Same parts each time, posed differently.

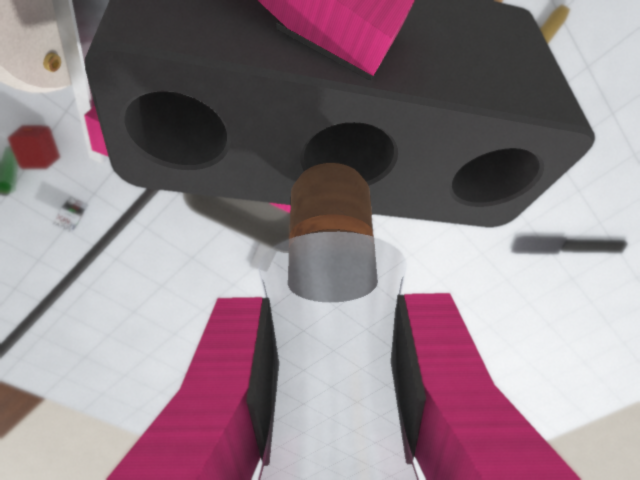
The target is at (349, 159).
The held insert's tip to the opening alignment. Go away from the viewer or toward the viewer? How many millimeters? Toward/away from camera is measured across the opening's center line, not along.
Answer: toward, 4.5 mm

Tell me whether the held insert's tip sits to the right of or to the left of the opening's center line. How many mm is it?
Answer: left, 5.0 mm
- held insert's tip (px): (330, 185)

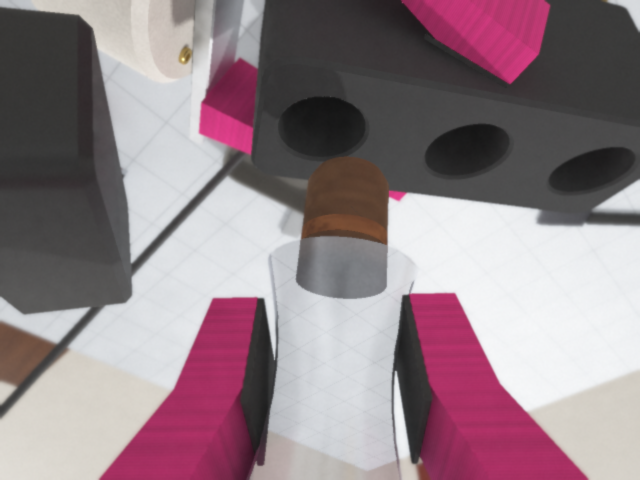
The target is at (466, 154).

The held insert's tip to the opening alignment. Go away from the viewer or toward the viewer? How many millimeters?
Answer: away, 15.5 mm

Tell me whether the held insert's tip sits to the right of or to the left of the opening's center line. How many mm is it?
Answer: left, 29.1 mm
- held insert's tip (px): (348, 177)

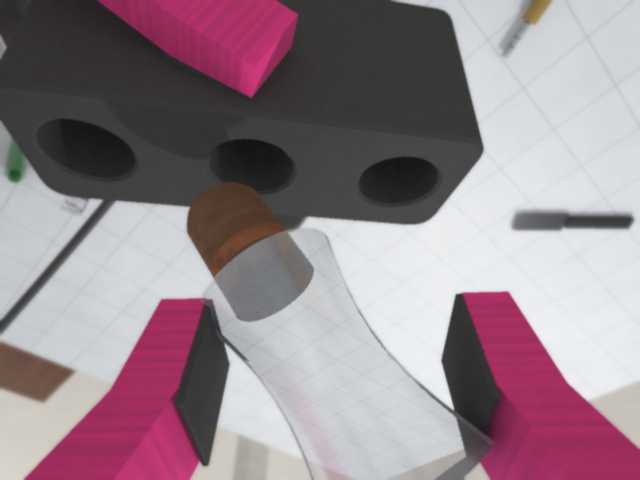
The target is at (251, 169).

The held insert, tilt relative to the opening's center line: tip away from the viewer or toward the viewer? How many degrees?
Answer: away, 14 degrees

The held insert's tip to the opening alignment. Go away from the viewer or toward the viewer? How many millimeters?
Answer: away, 0.3 mm

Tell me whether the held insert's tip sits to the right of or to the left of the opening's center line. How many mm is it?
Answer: left, 6.7 mm
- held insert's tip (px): (219, 208)

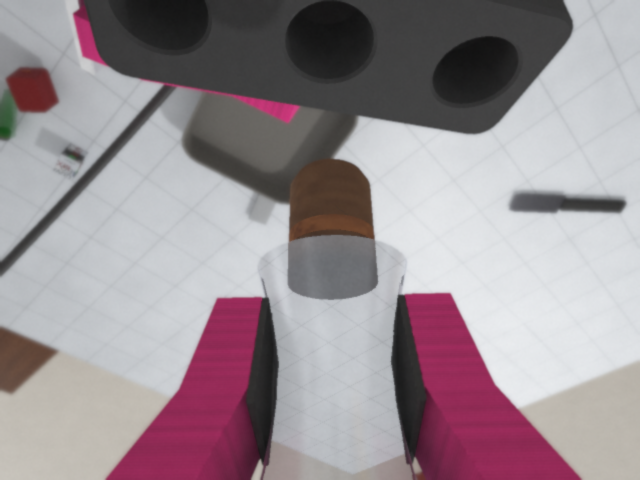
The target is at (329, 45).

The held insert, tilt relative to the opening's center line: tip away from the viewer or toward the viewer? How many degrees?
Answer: 0 degrees

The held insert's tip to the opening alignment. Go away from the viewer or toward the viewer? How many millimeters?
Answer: toward, 14.0 mm

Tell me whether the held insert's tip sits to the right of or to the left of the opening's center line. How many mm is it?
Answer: left, 0.8 mm
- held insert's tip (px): (330, 180)

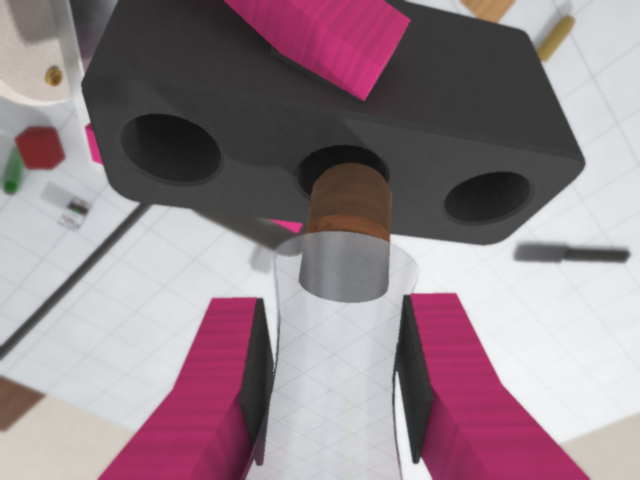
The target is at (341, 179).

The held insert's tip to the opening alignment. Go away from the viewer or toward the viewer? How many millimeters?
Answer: toward, 1.3 mm

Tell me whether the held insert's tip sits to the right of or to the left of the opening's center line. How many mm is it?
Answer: right, 2.6 mm
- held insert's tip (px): (352, 185)

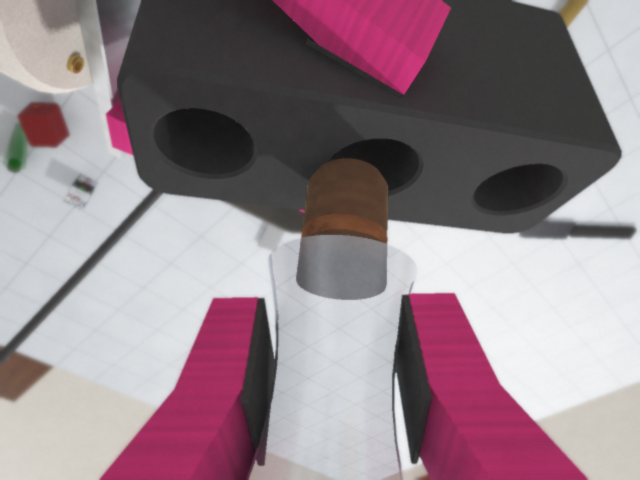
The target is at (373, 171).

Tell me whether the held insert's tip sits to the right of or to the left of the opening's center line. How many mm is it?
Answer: left, 6.2 mm
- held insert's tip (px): (348, 180)

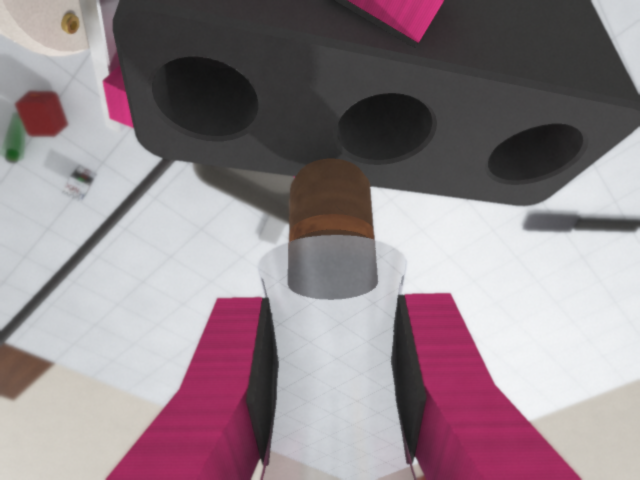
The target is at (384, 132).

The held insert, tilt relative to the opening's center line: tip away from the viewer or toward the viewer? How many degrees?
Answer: 0 degrees

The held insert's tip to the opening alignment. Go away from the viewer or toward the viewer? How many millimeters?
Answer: toward, 7.5 mm

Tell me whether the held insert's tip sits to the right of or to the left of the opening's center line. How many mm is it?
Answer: left, 13.3 mm
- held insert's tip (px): (330, 180)

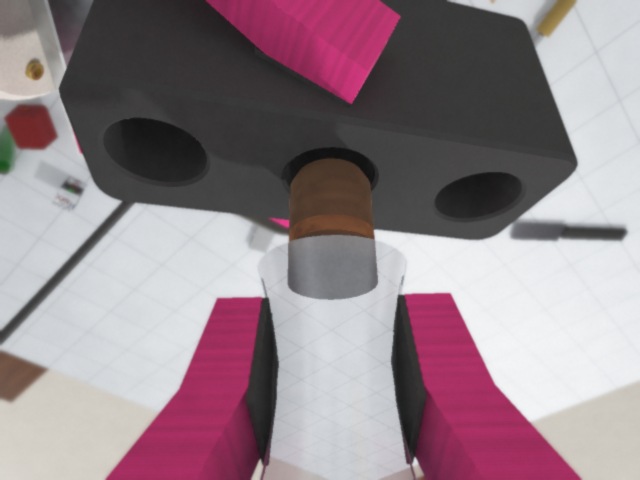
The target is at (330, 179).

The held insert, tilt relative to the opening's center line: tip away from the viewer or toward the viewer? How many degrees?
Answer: 0 degrees

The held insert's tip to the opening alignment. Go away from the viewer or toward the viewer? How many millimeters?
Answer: 0.0 mm

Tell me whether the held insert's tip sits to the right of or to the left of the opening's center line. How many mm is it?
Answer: 0.0 mm
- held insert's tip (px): (330, 180)
